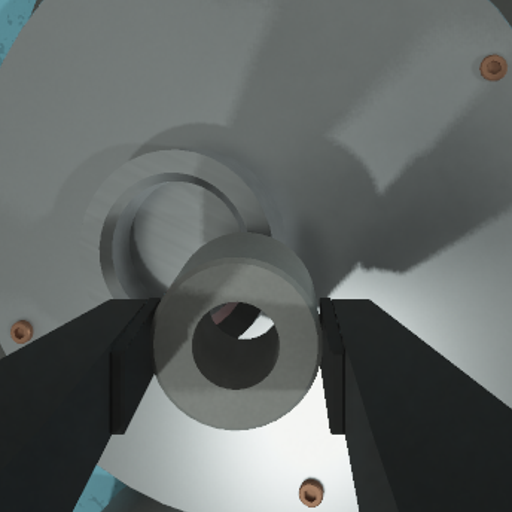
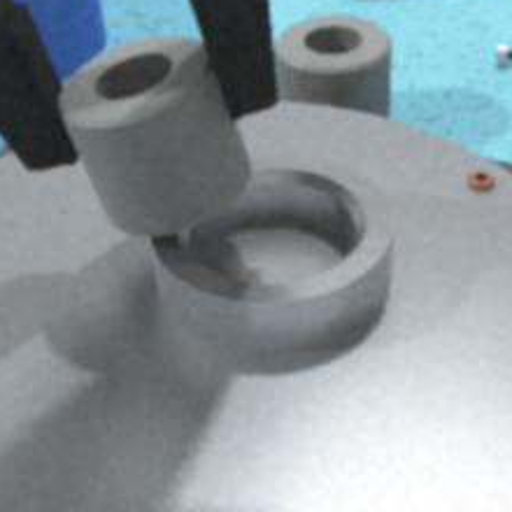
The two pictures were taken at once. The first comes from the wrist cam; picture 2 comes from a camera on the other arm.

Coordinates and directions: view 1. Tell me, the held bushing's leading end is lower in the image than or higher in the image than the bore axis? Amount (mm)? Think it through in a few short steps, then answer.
Leading end at (244, 303), bore at (173, 254)
Gap along the axis ≈ 3.4 mm
Pushed straight in, it lands at (249, 298)
Its miss has a component of 40.6 px toward the bottom of the picture
Scale that way ≈ 4.78 px/mm
Offset = 40.6 / 4.78 = 8.5 mm
Answer: lower, 8.5 mm

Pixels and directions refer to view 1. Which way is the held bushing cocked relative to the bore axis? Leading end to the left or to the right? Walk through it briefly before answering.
Leading end at (244, 303)
20 mm back along its center line: (237, 336)
If it were straight, that would be at (211, 333)
The difference has a component of 25.5 px to the right
At about 5.58 px/mm, that's 25.5 / 5.58 = 4.6 mm
Its back end leans asin(4.6 / 20) = 13° that way, so its leading end points to the left
Answer: left

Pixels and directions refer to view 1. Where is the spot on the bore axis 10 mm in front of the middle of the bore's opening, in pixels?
(153, 263)

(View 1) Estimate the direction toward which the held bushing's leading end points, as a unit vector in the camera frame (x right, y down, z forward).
[0.00, 0.00, 1.00]

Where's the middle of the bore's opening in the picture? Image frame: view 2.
(271, 222)

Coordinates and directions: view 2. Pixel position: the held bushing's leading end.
(178, 186)

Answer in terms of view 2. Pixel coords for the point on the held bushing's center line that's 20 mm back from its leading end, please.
(142, 98)

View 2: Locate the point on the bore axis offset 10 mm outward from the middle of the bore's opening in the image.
(269, 177)

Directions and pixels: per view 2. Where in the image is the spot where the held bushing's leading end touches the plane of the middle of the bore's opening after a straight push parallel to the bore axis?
(179, 201)

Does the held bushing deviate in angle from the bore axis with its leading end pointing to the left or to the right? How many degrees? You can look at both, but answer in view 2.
right, 13°

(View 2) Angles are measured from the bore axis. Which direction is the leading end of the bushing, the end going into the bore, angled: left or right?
right
